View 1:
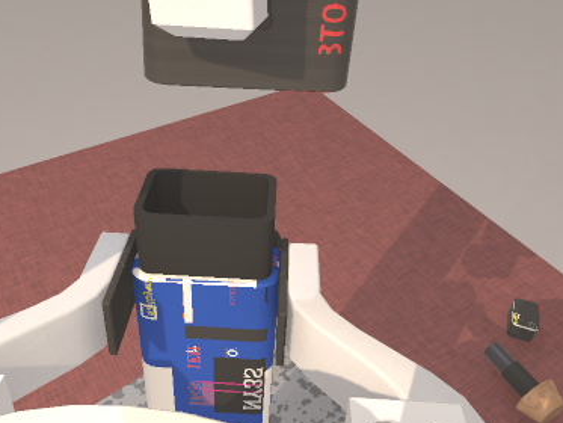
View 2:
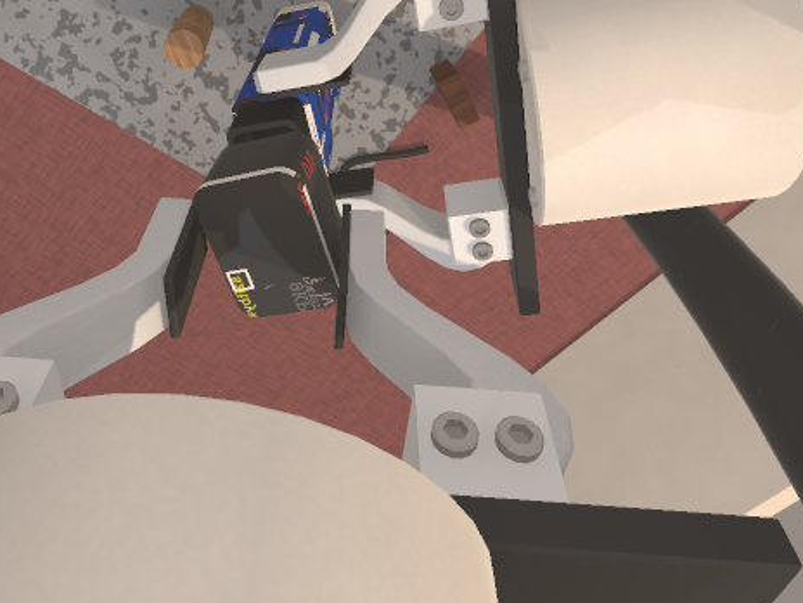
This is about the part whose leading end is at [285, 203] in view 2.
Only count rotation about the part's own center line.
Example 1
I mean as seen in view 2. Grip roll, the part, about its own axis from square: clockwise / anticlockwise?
Anticlockwise
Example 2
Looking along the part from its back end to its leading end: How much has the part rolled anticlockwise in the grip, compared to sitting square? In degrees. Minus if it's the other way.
+19
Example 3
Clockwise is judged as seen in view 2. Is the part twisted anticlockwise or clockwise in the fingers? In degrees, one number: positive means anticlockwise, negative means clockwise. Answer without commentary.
+19
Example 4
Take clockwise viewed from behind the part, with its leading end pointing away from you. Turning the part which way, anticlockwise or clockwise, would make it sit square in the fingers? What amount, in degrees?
Clockwise, 19°
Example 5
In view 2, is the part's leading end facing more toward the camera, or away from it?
Away
